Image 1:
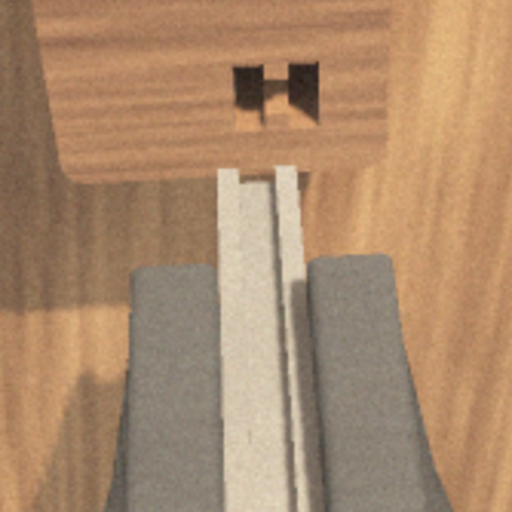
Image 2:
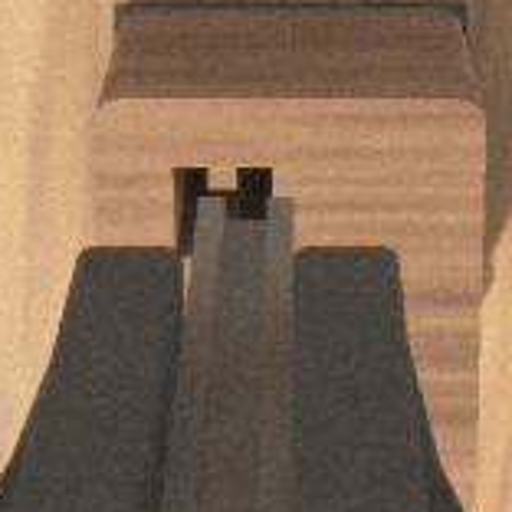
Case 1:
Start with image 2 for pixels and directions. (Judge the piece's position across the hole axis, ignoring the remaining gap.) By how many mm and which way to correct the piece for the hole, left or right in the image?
2 mm left
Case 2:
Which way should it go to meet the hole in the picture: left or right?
Left
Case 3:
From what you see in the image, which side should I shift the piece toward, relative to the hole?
The left
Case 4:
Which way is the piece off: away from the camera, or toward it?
toward
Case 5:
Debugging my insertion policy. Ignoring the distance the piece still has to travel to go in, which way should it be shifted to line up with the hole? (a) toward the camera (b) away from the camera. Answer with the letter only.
b
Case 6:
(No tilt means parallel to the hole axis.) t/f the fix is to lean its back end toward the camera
true
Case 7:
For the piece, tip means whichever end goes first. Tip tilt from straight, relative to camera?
2° toward the camera.
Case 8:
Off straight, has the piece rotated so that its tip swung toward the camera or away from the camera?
Toward the camera
